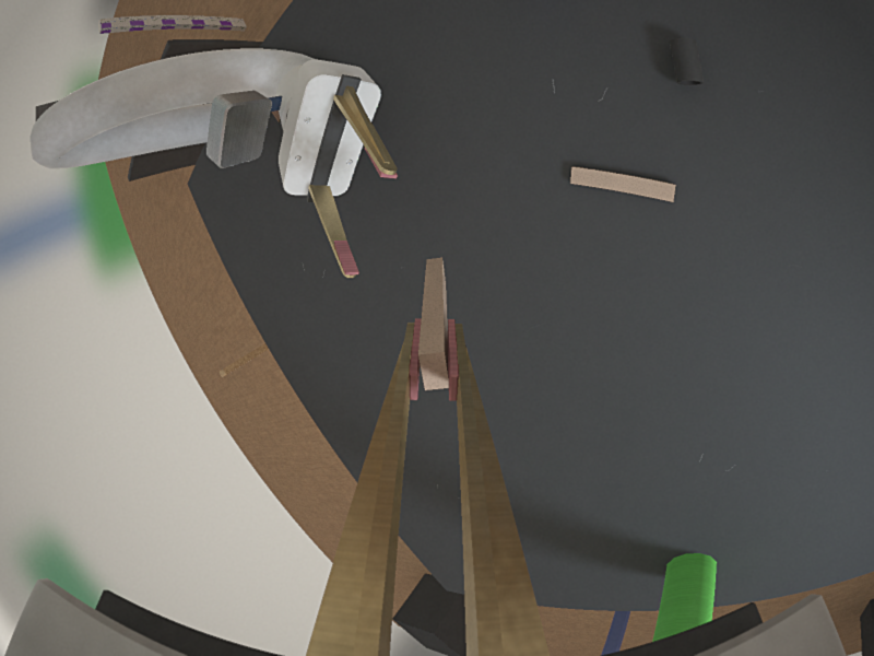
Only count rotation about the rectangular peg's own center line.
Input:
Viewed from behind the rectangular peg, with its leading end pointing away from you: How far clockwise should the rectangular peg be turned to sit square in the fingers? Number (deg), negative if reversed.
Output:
9
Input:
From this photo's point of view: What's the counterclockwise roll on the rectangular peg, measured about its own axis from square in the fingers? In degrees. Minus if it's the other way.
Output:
9
